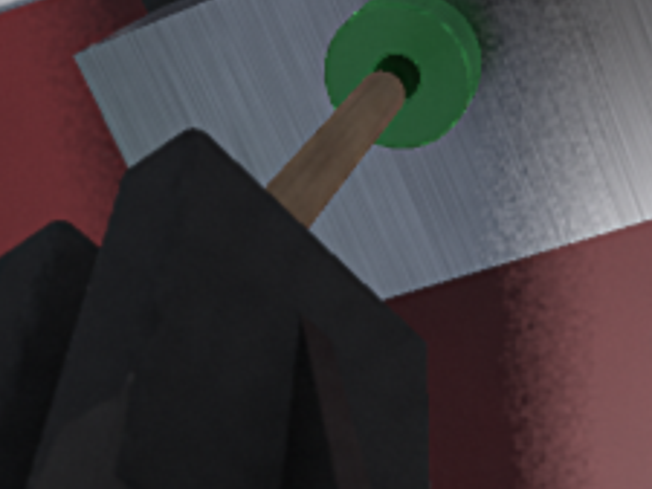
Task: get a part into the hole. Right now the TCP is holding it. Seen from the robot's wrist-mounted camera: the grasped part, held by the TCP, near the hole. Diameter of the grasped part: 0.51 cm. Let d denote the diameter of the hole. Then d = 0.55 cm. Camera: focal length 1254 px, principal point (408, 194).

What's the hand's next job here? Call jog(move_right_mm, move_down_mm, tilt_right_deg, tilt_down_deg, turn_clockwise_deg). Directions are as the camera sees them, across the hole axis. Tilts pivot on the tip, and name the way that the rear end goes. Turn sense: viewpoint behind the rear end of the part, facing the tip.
jog(0.0, 0.2, 0, 0, 0)
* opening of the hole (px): (396, 78)
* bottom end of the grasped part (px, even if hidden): (383, 92)
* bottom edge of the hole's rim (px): (396, 101)
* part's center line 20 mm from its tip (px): (334, 151)
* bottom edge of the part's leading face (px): (383, 110)
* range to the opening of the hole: 14.4 cm
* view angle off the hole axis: 20°
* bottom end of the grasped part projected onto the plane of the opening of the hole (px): (396, 77)
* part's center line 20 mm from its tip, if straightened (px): (334, 151)
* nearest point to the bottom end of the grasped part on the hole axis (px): (382, 94)
